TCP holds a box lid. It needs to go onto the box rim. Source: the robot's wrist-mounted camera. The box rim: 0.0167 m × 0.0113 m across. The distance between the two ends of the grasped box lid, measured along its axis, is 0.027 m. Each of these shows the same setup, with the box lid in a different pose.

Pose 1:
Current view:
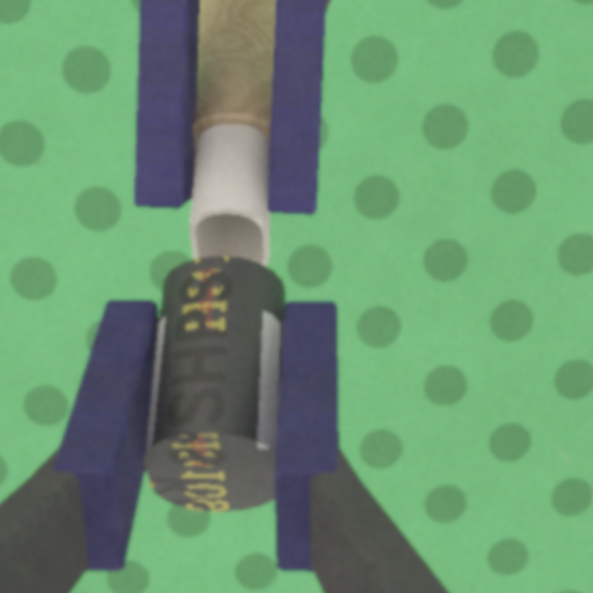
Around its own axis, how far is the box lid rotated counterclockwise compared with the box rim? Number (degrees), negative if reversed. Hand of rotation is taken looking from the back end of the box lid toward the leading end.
0
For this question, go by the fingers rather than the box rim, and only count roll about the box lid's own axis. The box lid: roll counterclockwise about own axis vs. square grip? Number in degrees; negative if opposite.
0
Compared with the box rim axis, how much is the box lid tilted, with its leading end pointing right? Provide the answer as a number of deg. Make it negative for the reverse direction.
0
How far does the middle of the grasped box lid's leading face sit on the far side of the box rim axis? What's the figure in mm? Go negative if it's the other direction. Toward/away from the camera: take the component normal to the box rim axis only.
0.0

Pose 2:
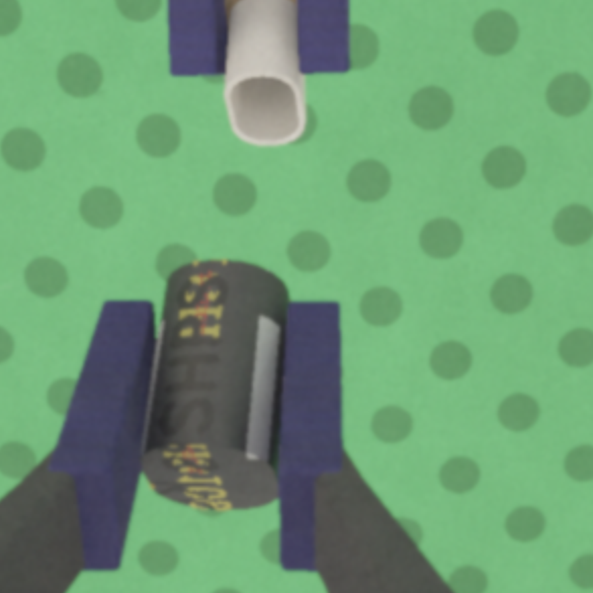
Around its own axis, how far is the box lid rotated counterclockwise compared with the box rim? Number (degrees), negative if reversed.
0
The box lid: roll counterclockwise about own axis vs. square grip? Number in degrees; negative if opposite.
+5
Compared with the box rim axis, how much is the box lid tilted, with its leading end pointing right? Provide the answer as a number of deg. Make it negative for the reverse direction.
+3
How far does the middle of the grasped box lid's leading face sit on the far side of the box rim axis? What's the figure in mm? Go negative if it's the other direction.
+8.0

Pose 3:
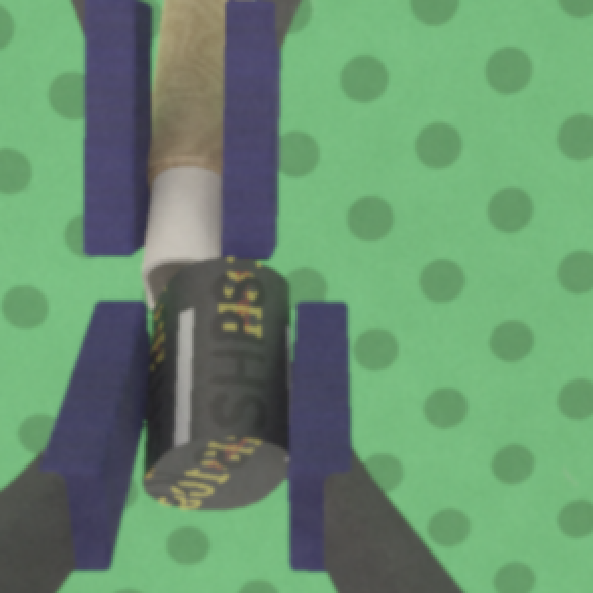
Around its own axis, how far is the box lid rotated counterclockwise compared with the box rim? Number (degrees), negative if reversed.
-28
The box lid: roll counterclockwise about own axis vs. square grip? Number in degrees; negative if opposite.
-27
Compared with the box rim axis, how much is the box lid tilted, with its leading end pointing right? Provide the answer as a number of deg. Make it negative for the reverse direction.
-3
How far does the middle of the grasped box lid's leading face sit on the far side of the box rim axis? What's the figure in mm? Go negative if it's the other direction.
-0.8

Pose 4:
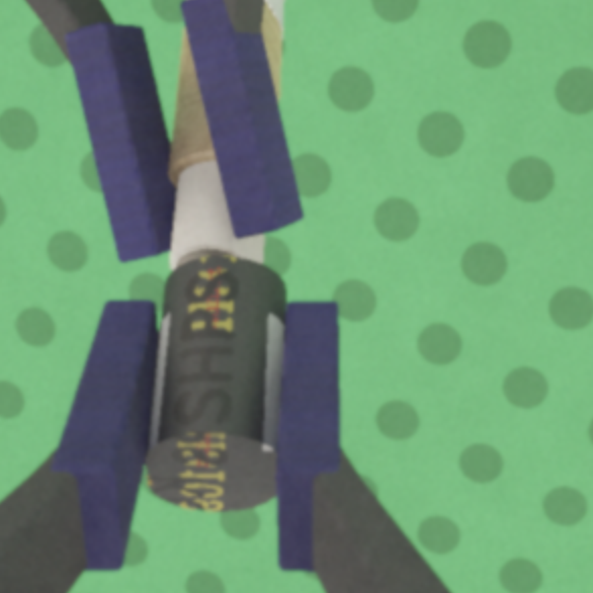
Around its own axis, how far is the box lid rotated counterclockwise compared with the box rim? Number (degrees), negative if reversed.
-27
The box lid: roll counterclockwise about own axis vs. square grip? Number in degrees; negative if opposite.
-5
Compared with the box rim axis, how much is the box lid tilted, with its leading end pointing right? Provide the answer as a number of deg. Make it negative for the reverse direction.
0
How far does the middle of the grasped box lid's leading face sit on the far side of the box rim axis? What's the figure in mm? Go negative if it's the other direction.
-8.0

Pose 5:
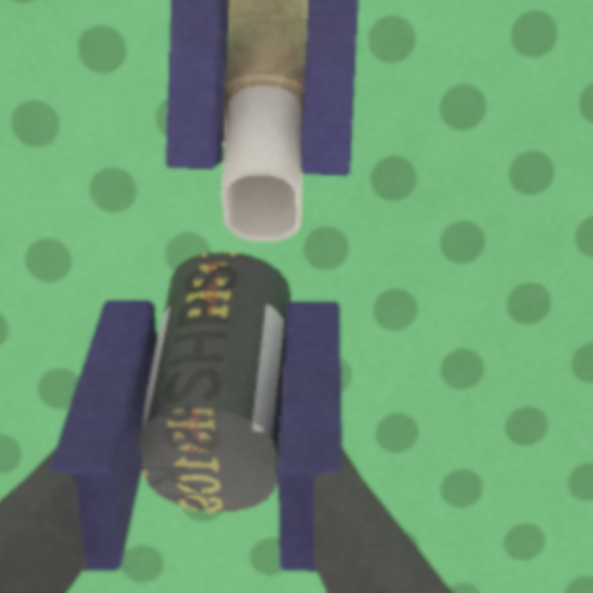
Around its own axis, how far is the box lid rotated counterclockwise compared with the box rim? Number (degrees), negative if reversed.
0
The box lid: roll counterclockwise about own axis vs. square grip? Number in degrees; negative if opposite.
0
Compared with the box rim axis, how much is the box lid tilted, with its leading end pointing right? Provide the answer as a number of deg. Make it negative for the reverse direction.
+4
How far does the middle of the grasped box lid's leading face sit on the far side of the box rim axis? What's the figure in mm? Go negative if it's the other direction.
+6.5

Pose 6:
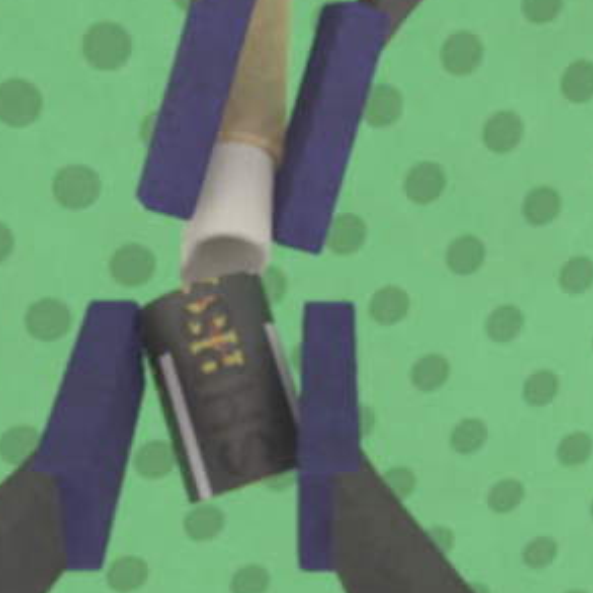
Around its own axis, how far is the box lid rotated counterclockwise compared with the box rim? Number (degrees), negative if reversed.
+10
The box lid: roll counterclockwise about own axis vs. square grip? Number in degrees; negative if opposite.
-14
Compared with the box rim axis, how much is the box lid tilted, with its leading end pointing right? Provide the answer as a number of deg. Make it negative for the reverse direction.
-21
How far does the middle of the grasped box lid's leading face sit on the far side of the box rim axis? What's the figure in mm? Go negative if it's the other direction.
-0.7
